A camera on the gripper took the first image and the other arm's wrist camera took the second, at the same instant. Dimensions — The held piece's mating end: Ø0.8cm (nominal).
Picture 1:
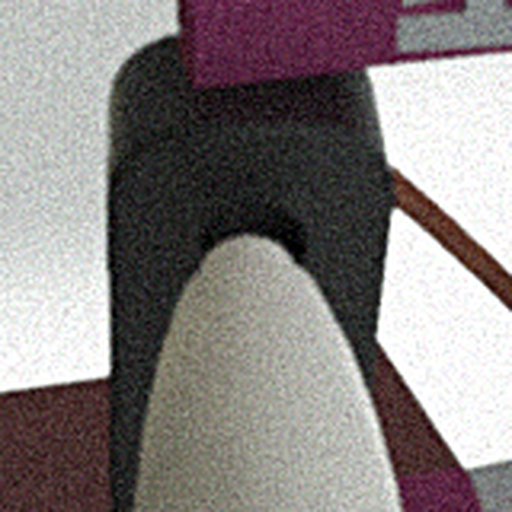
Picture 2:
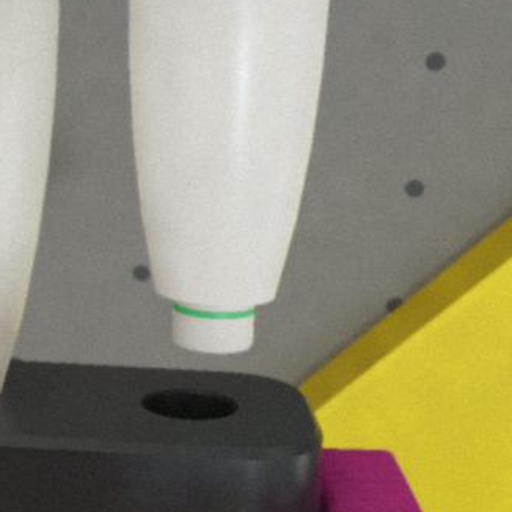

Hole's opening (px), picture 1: (252, 247)
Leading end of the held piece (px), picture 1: (246, 272)
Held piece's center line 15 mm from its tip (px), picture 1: (256, 393)
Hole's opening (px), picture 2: (189, 403)
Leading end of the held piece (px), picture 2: (212, 342)
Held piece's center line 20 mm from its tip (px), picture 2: (221, 143)
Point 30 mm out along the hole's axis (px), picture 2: (203, 103)
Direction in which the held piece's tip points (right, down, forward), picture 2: [-0.05, 1.00, 0.01]
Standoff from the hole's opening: 6.0 mm
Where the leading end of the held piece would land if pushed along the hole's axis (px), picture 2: (209, 402)
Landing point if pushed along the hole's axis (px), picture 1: (243, 229)
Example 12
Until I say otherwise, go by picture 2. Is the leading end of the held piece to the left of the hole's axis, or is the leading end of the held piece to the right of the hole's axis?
Right
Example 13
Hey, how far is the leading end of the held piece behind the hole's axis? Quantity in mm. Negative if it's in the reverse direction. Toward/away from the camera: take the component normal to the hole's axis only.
1.0
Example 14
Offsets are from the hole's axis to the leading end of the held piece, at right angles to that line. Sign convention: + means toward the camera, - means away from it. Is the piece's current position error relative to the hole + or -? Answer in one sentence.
The error is -.
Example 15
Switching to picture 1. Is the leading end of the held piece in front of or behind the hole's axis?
In front
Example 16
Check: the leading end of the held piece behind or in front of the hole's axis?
In front
